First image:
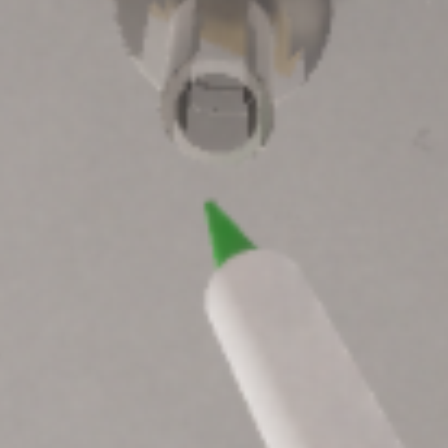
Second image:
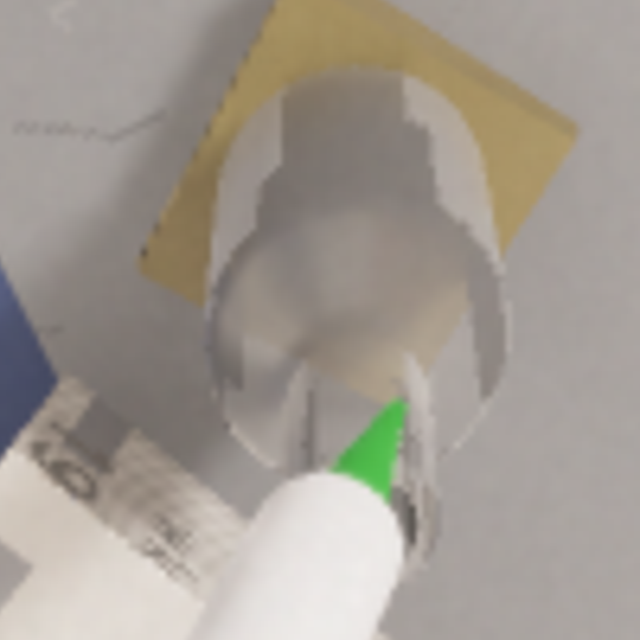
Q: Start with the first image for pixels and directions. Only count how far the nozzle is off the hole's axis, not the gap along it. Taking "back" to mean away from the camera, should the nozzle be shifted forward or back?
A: forward

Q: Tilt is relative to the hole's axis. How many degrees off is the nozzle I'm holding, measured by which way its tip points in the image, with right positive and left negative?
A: -13°

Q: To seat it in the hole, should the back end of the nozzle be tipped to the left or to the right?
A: left

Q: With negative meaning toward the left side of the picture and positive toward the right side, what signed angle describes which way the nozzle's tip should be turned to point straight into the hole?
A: +13°

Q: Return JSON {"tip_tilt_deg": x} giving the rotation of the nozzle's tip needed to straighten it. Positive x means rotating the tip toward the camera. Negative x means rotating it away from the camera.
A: {"tip_tilt_deg": 2}

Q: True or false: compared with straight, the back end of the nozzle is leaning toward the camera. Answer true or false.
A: true

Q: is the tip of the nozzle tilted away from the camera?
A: yes
